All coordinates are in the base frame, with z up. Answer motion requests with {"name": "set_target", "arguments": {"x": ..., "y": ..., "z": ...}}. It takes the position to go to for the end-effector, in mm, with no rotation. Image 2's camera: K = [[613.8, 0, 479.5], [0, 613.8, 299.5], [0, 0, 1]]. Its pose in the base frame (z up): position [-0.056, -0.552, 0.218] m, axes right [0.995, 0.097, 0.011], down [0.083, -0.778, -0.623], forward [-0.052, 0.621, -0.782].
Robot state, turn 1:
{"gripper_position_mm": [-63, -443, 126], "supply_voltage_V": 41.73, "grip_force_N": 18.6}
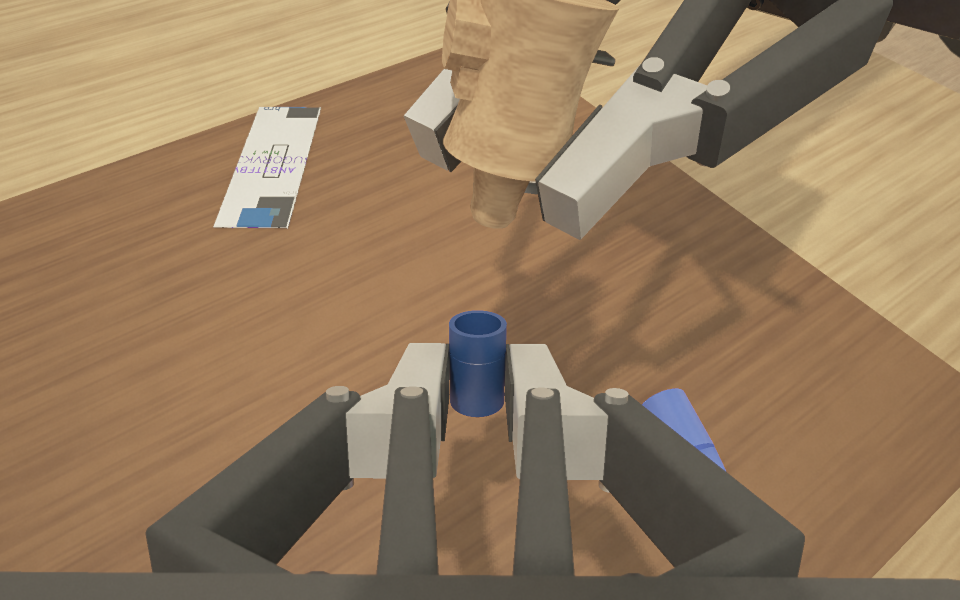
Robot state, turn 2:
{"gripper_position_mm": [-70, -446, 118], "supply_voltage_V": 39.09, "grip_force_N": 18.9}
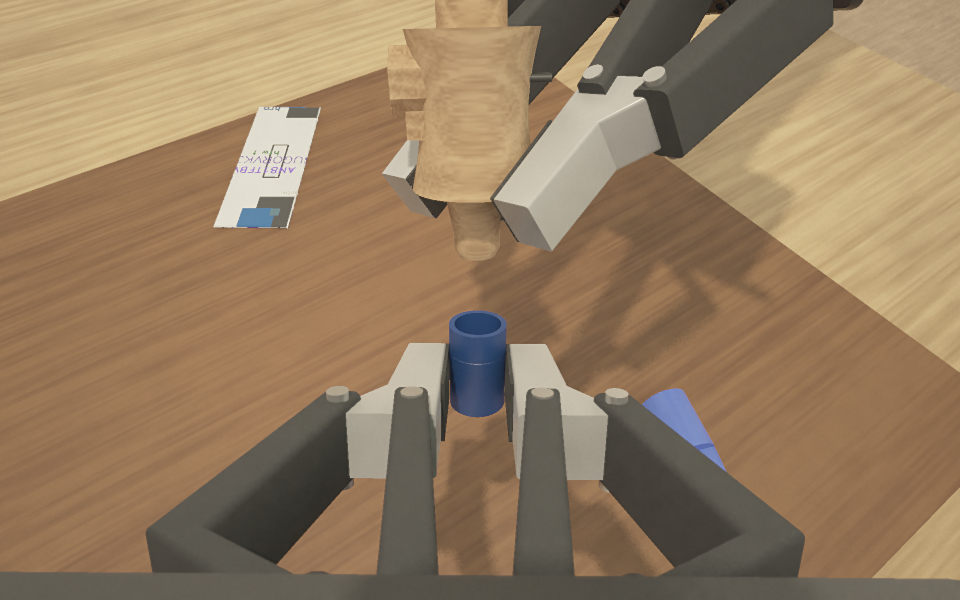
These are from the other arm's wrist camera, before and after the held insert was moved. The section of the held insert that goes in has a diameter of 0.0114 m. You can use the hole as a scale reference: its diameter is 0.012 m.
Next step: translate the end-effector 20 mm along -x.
{"name": "set_target", "arguments": {"x": -90, "y": -446, "z": 118}}
